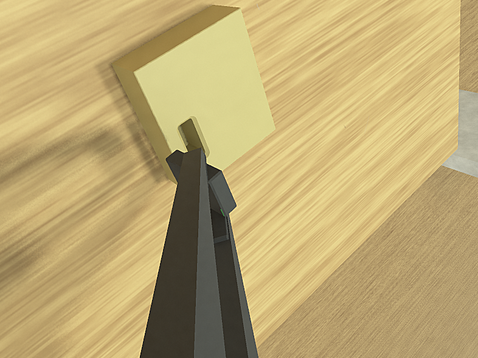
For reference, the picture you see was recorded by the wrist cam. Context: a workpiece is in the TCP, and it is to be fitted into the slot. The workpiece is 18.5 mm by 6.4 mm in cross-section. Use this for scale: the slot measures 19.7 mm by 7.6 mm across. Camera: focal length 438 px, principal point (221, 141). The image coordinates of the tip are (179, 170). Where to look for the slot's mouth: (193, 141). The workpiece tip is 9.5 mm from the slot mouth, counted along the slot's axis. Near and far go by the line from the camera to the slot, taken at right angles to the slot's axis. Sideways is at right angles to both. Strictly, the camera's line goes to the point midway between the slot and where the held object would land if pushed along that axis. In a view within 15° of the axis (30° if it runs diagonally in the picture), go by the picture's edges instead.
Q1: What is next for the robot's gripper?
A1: Swing the workpiece's rear end 3° down in the image, pivoting on its tip. Move the workpiece 13.5 mm up in the image and 6.5 mm farther from the camera. Then slide it straight in.

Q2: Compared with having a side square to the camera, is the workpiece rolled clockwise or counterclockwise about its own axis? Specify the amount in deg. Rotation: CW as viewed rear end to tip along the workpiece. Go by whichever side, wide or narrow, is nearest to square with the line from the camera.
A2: Clockwise, 28°

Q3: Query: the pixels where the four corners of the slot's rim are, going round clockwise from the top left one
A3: (178, 128), (192, 118), (207, 154), (194, 163)

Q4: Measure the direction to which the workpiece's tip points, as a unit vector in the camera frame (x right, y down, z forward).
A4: [-0.65, -0.26, 0.72]

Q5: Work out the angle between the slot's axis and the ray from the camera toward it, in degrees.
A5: 39°

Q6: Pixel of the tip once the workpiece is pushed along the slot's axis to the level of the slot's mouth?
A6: (167, 162)

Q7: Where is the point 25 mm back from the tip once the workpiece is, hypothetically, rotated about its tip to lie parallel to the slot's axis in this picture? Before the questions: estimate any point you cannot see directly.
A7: (216, 194)

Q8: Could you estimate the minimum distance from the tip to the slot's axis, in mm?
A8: 14.9 mm

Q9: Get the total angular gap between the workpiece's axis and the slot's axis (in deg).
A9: 4°
